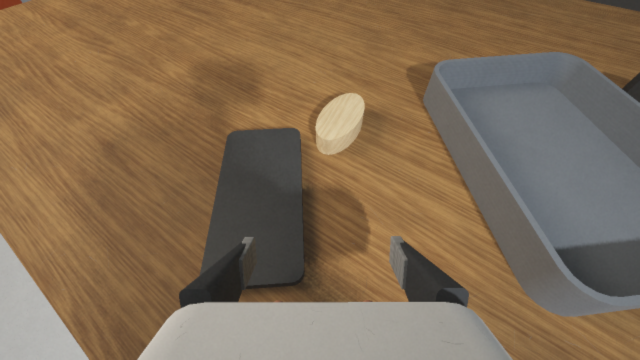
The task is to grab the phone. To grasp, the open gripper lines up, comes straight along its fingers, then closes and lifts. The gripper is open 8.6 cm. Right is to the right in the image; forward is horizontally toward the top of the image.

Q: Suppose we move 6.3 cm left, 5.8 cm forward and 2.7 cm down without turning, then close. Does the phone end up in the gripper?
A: No

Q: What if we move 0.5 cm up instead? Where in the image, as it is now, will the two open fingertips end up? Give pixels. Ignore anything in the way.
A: [254, 247] and [391, 246]

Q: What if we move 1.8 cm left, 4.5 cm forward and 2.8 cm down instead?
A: [249, 209] and [352, 209]

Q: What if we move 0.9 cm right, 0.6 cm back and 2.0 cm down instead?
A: [274, 268] and [398, 268]
